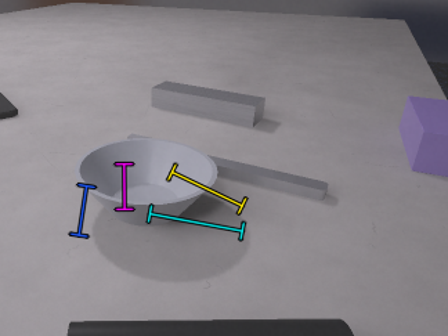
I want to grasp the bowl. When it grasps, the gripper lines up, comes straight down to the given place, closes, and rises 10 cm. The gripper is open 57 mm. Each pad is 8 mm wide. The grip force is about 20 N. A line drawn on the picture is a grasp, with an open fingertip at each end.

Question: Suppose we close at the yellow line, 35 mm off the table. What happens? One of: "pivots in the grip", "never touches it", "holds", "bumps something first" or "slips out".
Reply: never touches it
